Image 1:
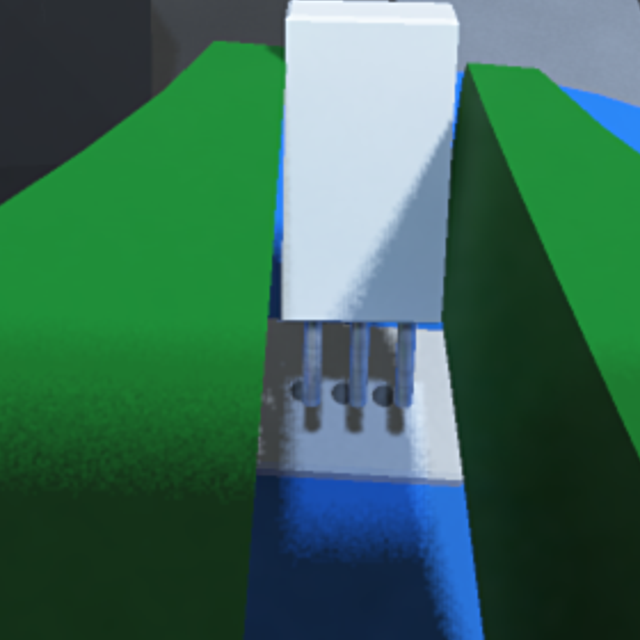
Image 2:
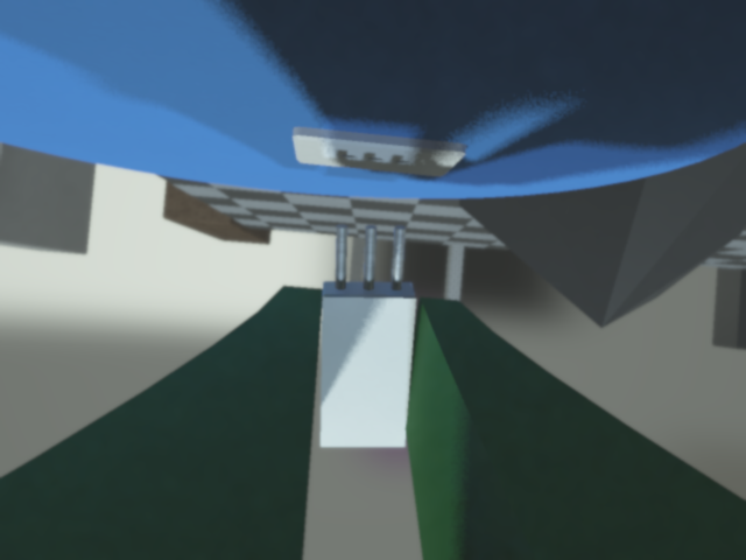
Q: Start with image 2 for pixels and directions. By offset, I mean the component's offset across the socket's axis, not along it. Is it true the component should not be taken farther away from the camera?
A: No
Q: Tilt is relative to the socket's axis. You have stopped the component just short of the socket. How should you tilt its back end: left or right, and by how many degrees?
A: Left, 2.3°
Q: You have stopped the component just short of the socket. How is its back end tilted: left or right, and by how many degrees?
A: Right, 2.3°
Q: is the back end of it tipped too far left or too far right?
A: right
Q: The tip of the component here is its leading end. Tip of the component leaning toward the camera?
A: Yes
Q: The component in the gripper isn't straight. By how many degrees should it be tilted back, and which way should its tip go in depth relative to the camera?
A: 25.1°, tip away from the camera
